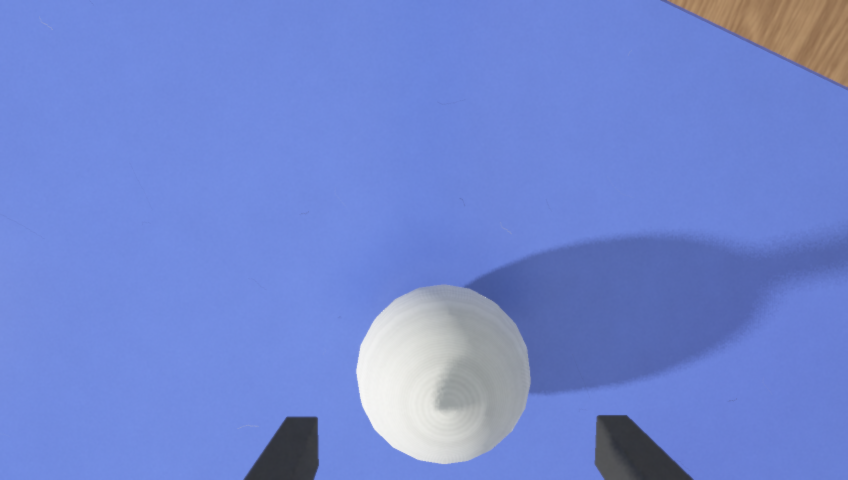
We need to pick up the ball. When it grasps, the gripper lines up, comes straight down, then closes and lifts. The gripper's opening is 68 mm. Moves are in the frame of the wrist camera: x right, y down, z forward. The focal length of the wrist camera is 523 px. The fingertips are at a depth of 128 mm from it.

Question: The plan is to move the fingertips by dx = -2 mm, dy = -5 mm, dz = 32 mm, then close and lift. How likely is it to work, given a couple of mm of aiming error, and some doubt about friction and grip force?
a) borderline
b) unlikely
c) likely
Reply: a

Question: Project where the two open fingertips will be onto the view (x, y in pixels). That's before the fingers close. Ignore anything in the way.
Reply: (333, 384) and (555, 383)

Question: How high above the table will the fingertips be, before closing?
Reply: 40 mm
